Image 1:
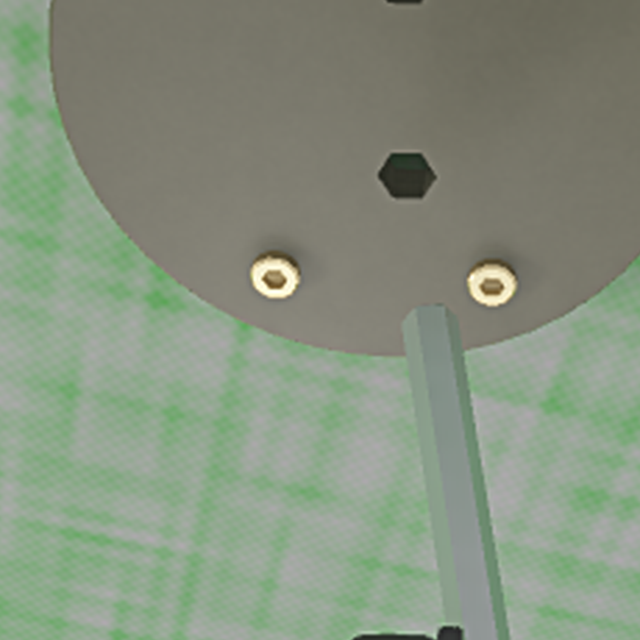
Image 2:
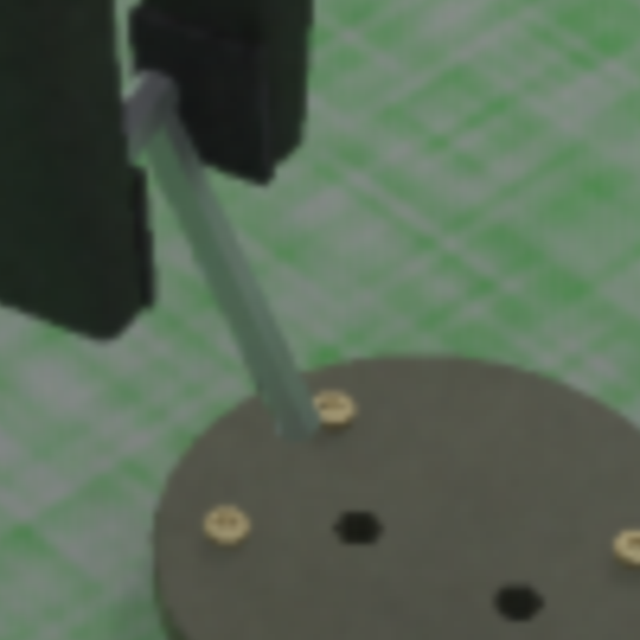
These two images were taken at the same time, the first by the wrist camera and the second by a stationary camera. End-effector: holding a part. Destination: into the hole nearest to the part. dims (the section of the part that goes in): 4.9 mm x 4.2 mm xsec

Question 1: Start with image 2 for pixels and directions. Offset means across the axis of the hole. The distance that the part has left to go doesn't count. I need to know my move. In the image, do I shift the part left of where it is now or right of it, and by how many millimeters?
Right of it, 5.9 mm
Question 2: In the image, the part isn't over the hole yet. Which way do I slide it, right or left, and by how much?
Right, 5.9 mm
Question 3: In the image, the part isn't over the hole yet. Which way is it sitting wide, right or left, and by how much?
Left, 5.9 mm
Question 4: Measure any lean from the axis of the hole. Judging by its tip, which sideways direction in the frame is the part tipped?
Right
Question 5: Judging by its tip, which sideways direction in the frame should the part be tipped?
Left
